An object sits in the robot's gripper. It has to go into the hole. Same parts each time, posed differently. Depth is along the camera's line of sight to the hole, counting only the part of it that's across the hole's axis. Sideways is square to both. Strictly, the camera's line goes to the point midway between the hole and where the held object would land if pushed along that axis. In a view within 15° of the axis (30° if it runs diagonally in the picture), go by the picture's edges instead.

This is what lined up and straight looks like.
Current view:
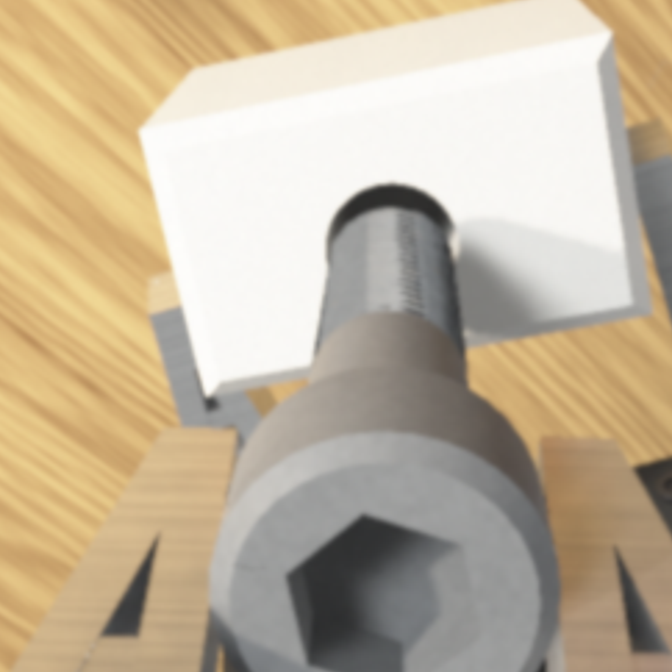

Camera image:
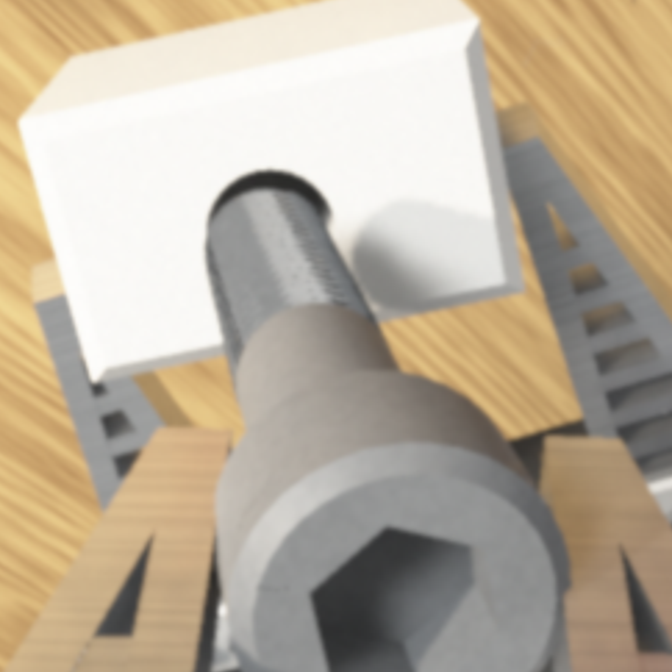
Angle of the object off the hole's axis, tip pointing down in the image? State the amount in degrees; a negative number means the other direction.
-1
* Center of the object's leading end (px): [265, 249]
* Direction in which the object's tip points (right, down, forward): [-0.13, -0.38, 0.92]

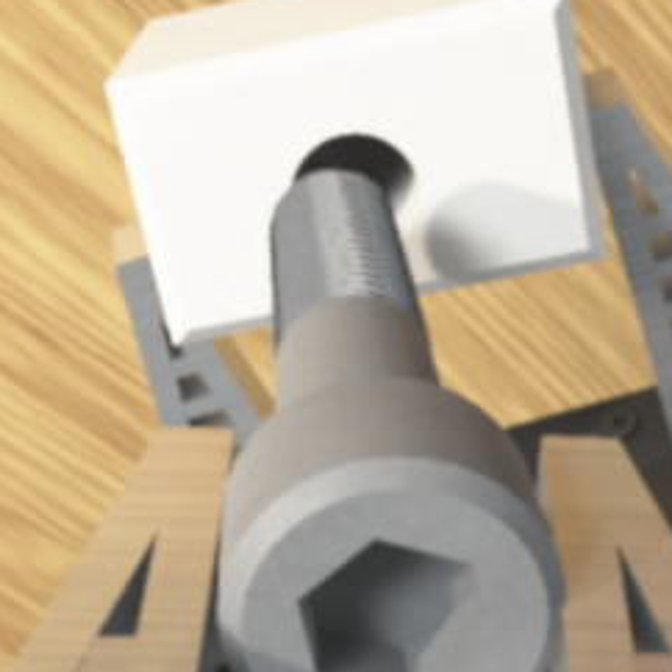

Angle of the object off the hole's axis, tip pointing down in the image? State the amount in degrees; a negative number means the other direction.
-2
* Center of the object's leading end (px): [331, 230]
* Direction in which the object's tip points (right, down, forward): [-0.03, -0.41, 0.91]

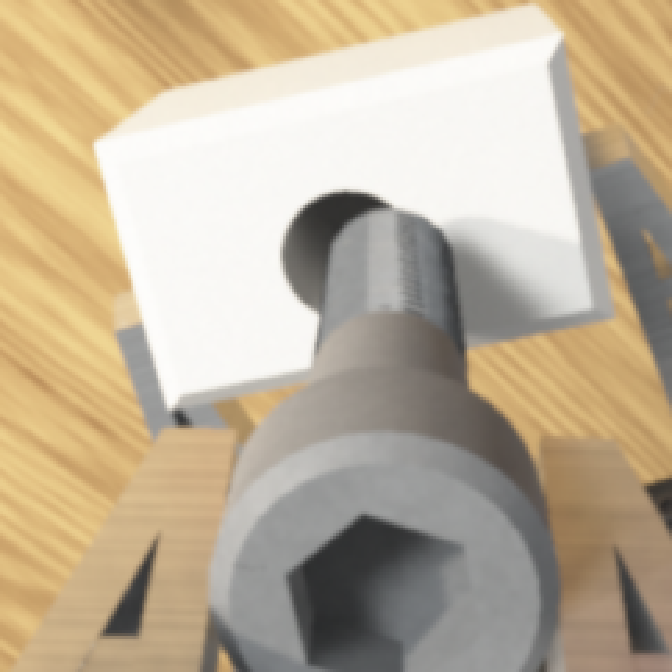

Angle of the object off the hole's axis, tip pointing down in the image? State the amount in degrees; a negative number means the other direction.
-2
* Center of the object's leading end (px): [391, 268]
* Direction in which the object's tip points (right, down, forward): [0.06, -0.34, 0.94]

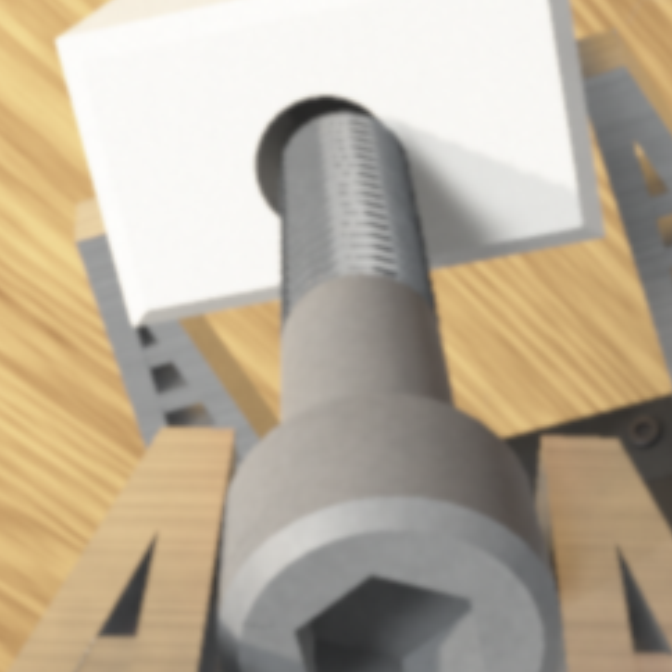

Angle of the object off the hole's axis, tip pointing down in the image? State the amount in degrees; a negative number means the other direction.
-9
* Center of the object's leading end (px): [344, 172]
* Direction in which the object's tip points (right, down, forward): [-0.01, -0.51, 0.86]

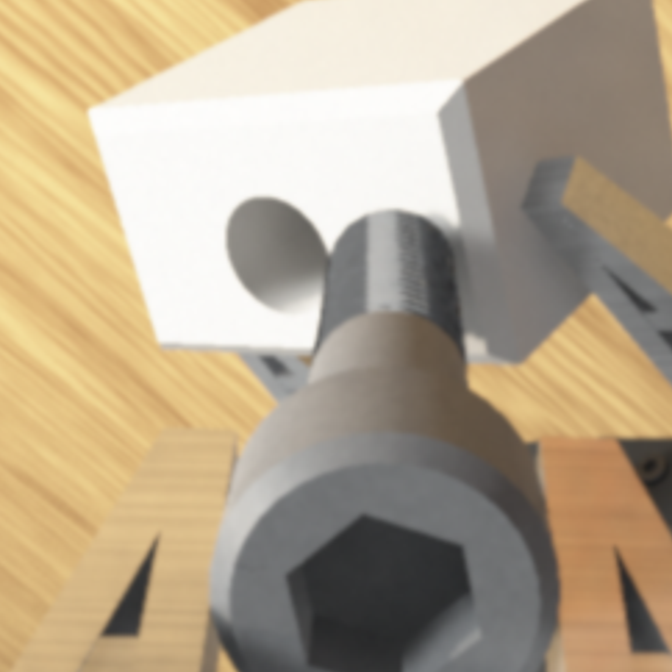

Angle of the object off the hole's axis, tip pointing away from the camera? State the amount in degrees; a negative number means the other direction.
31
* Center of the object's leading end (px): [391, 268]
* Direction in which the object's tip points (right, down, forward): [0.06, -0.34, 0.94]

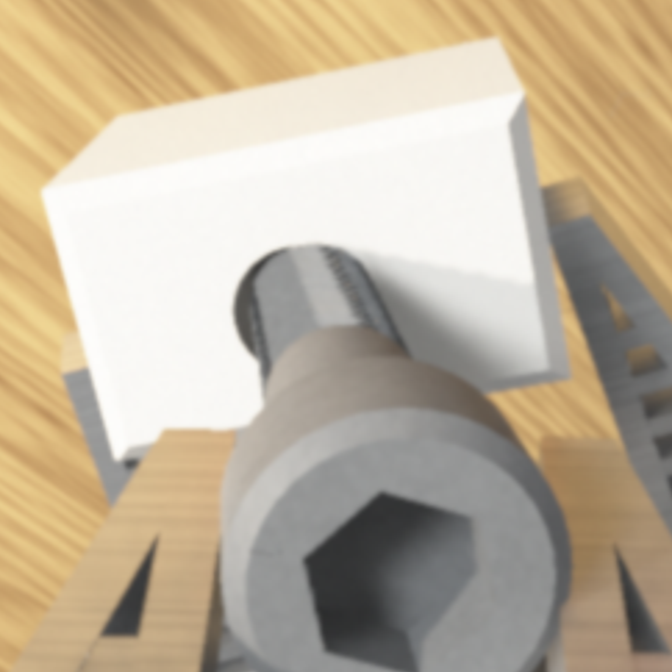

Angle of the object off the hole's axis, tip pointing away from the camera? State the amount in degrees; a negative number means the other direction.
5
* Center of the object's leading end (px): [312, 303]
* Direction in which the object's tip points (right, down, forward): [-0.06, -0.28, 0.96]

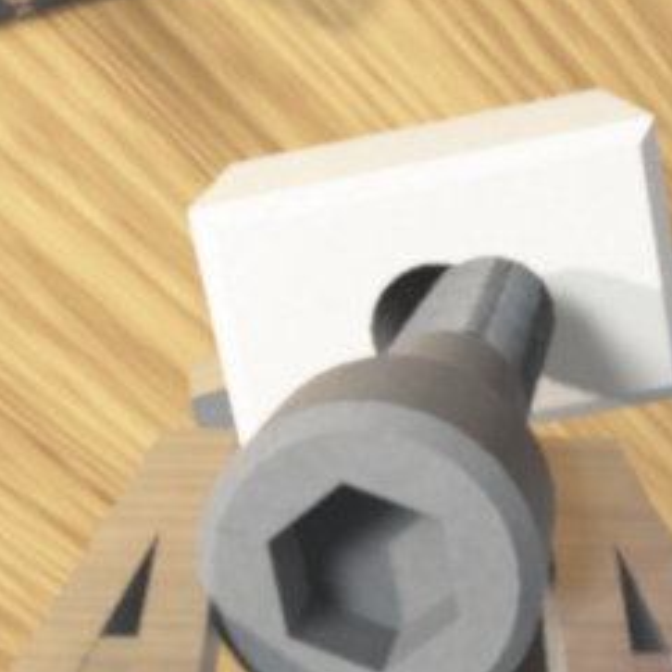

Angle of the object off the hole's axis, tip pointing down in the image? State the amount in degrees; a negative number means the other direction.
0
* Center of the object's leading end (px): [491, 316]
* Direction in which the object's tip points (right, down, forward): [0.22, -0.26, 0.94]
